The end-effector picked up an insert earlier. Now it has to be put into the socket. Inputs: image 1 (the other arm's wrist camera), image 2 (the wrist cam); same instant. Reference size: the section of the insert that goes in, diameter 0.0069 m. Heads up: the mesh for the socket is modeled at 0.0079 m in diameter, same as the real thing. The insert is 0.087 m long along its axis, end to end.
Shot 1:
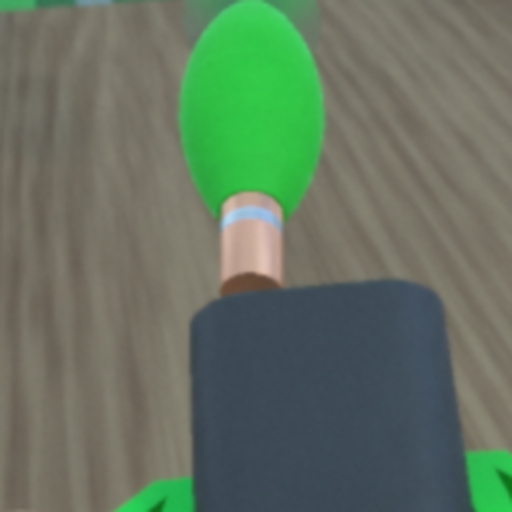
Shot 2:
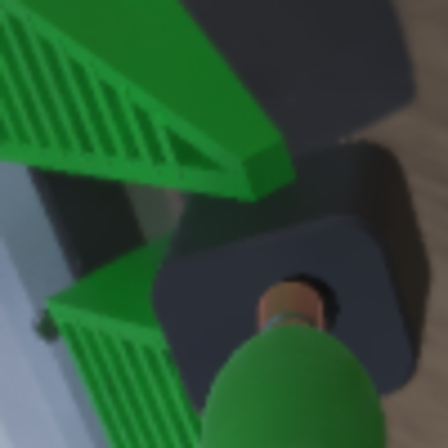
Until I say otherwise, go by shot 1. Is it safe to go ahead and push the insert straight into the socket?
No. Tilt the insert's rear end 2° left and 7° towards the camera, pivoting on its leading end. Shift the insert 5 mm right and 2 mm towards the camera. Then guide it straight in.
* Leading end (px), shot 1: (251, 293)
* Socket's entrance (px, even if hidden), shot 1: (300, 377)
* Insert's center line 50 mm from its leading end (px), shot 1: (252, 3)
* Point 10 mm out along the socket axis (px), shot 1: (294, 291)
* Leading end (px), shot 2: (290, 311)
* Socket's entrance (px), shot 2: (304, 307)
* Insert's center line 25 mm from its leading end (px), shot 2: (293, 428)
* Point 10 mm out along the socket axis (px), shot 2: (293, 349)
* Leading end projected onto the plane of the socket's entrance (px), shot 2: (302, 266)
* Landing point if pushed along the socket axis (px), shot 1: (256, 386)
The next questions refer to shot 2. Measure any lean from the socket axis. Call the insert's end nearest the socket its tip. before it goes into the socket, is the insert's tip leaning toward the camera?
no
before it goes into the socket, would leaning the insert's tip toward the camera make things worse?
no
